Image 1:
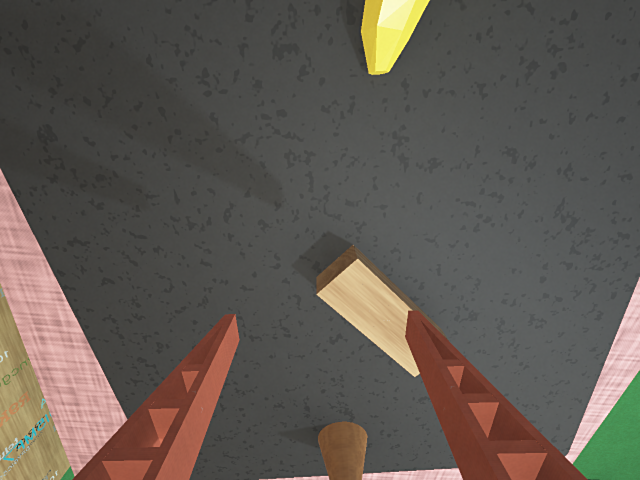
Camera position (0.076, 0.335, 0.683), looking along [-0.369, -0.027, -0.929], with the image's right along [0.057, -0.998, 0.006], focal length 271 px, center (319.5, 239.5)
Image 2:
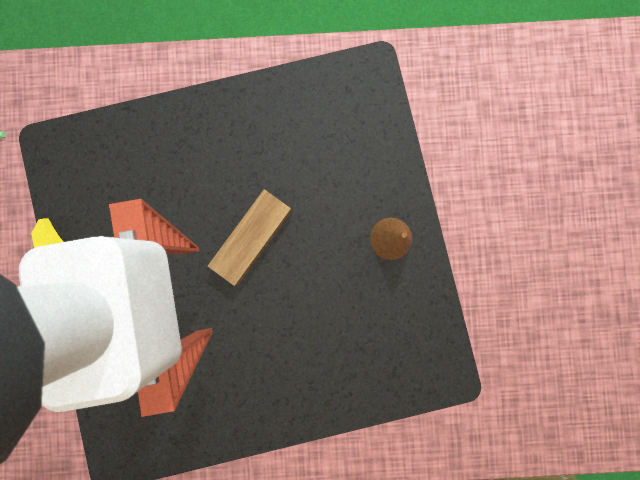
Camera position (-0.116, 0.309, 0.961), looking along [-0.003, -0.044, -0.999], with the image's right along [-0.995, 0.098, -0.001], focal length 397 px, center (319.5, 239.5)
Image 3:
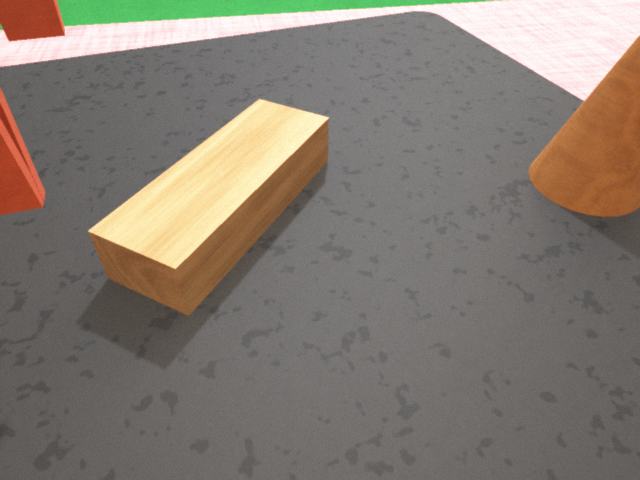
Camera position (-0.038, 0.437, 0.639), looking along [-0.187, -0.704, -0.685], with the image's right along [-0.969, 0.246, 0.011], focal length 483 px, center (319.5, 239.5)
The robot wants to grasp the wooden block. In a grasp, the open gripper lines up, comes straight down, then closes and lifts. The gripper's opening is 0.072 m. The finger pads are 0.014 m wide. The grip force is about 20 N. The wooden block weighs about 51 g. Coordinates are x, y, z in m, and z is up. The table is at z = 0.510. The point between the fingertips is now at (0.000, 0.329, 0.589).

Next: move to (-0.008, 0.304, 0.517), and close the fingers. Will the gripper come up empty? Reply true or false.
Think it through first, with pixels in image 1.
Open fingertips: (304, 267) and (408, 265)
Their height above the table: 0.007 m
Way in: clear.
The fingers overlap it by 0.016 m from their tips.
They meet a corner or a slope.
That's too steep for friction to hold.
Answer: true

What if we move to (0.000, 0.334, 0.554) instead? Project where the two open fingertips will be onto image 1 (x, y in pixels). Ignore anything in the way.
(245, 284) and (377, 281)

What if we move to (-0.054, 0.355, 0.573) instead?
(202, 384) and (333, 381)
